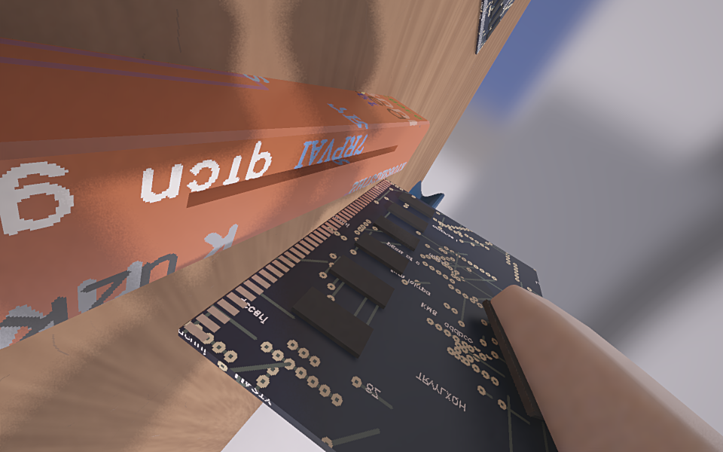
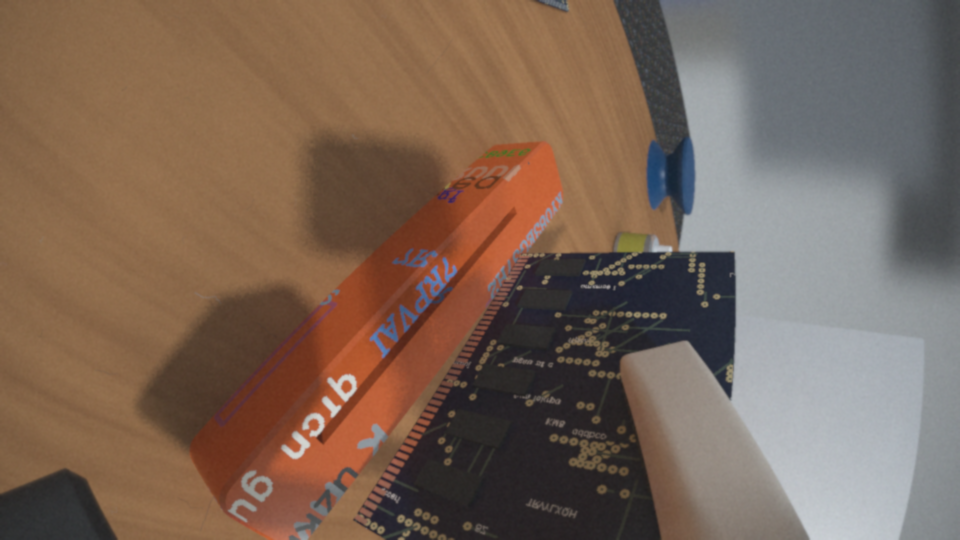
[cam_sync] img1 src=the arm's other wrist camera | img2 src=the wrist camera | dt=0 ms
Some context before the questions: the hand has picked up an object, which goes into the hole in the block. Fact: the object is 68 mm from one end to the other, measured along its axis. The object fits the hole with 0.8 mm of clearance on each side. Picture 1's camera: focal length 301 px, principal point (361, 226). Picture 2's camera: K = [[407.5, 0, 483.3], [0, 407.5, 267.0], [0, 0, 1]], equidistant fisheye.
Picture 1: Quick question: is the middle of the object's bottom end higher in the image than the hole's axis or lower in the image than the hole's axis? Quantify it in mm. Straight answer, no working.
lower, 14.2 mm
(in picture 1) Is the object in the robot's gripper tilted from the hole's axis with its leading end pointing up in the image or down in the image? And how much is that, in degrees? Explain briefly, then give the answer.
Leading end at (331, 218)
30 mm back along its center line: (423, 279)
If it were straight, that would be at (418, 288)
The difference has a component of 10.3 px up in the image
At about 3.81 px/mm, that's 10.3 / 3.81 = 2.7 mm
Its tail end leans asin(2.7 / 30) = 5° that way, so its leading end points down in the image
So: down, 5°
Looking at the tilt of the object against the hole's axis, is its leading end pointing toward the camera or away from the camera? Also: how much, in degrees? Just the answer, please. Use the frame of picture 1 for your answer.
toward, 3°
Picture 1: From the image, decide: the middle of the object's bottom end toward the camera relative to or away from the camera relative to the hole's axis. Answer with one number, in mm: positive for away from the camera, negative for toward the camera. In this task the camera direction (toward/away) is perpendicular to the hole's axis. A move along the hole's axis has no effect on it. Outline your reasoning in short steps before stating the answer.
Picture 1: leading end at (331, 218), hole at (339, 162)
Picture 2: leading end at (453, 365), hole at (435, 304)
Let g be the gap along the axis, d the offset away from picture 1's camera, and s the offset downward in picture 1
s ≈ 14.2 mm
In picture 1 it looks 7.0 mm out along the axis: 0.93 g + 0.37 d - 0.03 s = 7.0
In picture 2 it looks 15.0 mm across the axis (down is positive): -0.38 d + 0.92 s = 15.0
Solving: g = 10.0 mm, d = -5.1 mm
So: -5.1
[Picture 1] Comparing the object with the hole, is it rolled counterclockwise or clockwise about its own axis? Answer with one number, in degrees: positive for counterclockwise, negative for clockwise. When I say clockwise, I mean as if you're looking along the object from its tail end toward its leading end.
0
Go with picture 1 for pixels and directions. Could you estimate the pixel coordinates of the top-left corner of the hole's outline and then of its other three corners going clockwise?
(194, 191), (397, 145), (393, 151), (191, 206)
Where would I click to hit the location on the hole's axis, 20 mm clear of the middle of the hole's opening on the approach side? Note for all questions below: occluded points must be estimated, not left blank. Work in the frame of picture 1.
(392, 202)
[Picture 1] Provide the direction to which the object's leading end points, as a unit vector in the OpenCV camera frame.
[-0.83, -0.54, 0.14]
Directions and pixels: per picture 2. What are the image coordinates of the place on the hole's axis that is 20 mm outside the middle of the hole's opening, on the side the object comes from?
(494, 316)
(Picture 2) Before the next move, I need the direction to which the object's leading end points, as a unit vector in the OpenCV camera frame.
[-0.83, 0.00, 0.55]
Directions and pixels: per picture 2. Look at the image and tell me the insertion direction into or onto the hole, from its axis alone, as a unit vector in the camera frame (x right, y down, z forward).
[-0.81, -0.10, 0.58]
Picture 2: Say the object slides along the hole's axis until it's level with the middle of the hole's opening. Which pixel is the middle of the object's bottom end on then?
(426, 356)
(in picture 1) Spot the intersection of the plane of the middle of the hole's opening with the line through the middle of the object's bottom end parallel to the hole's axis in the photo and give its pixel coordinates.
(304, 197)
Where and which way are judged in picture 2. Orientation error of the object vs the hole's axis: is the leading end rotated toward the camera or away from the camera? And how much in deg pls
toward, 1°
